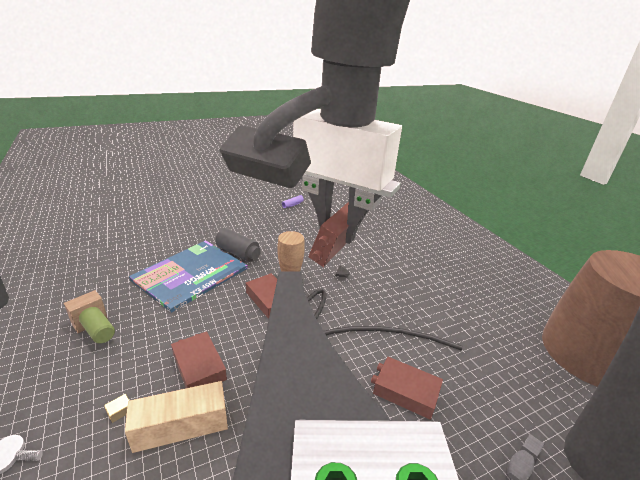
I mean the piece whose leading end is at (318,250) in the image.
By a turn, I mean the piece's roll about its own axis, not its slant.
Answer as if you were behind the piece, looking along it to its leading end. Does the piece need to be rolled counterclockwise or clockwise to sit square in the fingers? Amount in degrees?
17 deg clockwise

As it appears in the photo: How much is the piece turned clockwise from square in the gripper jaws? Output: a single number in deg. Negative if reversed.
+17
